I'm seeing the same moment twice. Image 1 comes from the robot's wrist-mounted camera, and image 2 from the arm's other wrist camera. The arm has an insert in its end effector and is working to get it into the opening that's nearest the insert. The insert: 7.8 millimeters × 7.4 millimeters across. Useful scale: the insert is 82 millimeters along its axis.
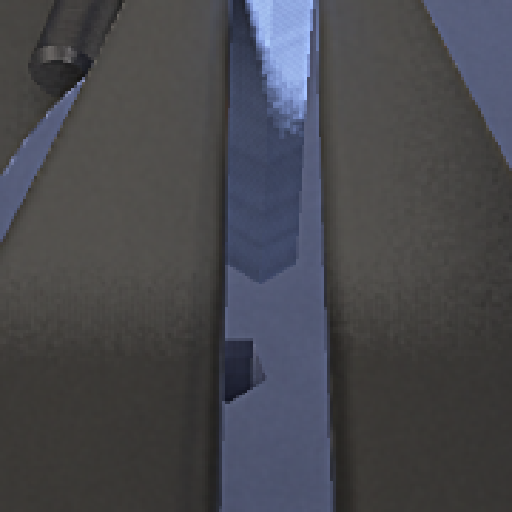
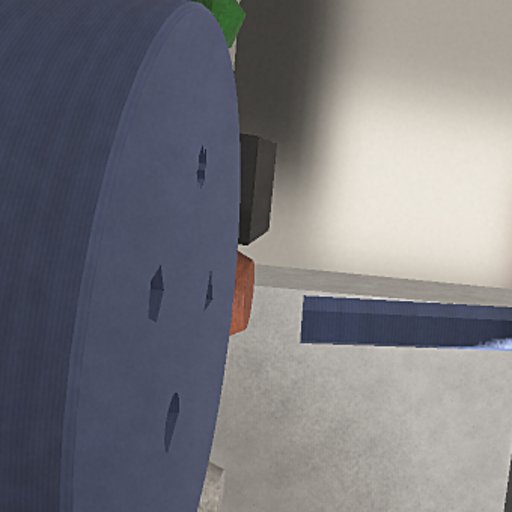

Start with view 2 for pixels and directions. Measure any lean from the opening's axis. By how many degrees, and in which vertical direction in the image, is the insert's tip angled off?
2.0° down
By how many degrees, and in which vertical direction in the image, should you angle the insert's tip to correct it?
2.0° up
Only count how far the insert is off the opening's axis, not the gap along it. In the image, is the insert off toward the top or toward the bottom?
Bottom
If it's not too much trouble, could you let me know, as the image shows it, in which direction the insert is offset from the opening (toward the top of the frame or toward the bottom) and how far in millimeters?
Toward the bottom of the frame, 2 mm
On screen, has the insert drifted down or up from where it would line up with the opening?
Down
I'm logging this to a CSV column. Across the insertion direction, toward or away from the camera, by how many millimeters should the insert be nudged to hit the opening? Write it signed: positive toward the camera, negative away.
3
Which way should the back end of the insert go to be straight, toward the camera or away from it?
Toward the camera, by 3.1°.
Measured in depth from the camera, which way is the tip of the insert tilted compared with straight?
Toward the camera
